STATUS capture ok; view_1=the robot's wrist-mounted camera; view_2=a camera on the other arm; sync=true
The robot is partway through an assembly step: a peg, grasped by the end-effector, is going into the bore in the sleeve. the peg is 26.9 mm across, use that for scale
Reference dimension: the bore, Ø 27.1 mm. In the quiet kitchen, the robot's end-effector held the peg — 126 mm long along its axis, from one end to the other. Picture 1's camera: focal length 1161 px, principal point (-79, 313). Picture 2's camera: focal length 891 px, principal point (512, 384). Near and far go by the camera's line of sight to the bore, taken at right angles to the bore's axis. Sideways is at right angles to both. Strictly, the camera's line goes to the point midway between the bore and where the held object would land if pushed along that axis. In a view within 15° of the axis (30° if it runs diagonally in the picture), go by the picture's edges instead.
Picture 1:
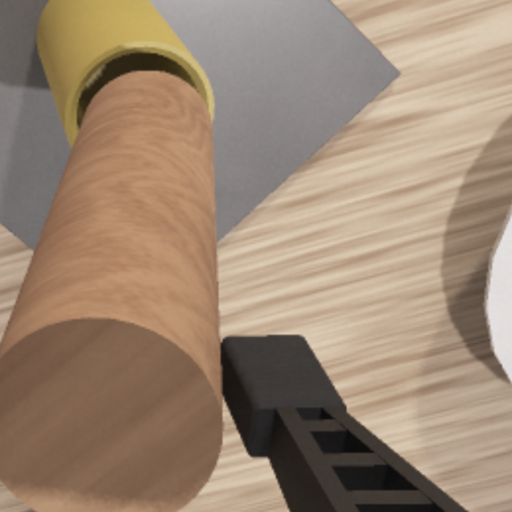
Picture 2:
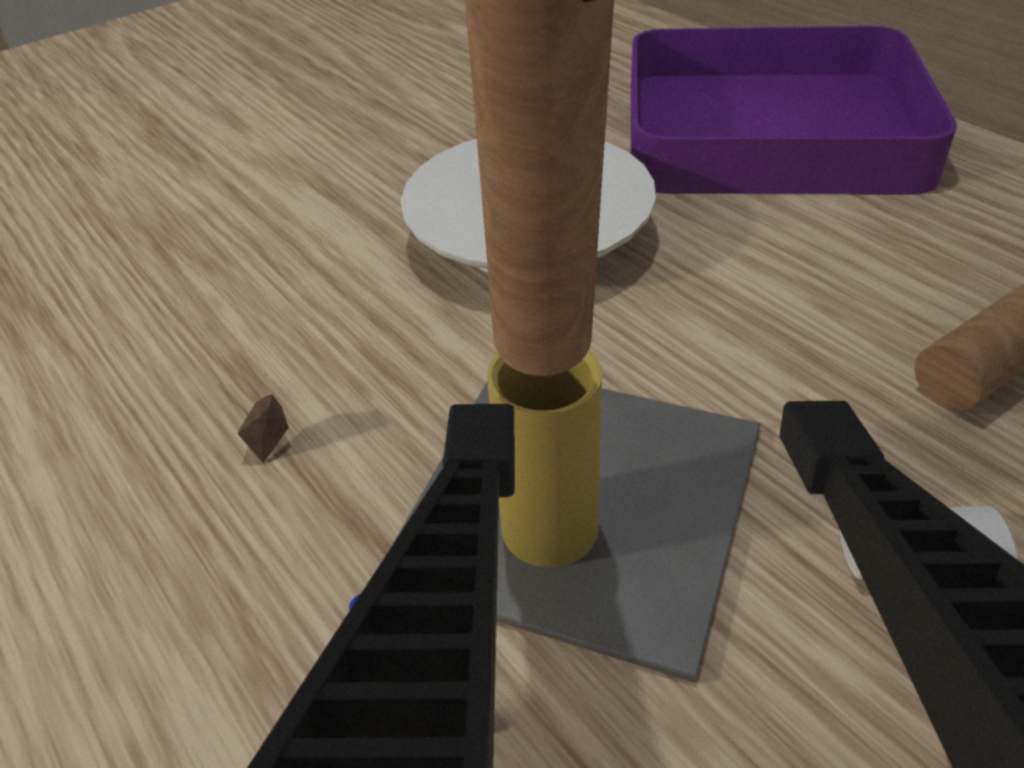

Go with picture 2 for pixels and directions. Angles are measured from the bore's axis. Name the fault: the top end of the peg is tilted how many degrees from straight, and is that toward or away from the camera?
13 degrees toward the camera
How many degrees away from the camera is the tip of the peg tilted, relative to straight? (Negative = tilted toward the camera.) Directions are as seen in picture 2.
13°
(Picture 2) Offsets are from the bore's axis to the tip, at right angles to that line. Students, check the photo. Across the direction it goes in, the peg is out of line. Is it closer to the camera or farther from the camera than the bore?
Closer
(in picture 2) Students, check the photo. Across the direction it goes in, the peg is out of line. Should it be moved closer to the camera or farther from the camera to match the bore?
Farther
